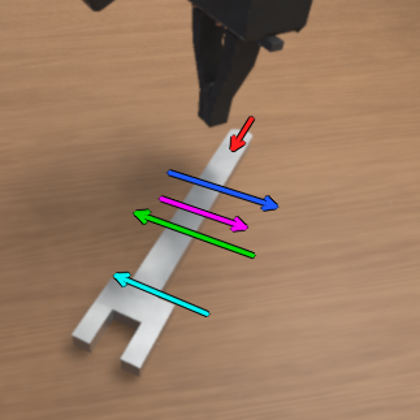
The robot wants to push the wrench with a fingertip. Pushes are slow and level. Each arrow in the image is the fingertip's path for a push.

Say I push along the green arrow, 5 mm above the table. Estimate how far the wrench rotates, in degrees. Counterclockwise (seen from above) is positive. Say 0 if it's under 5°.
25
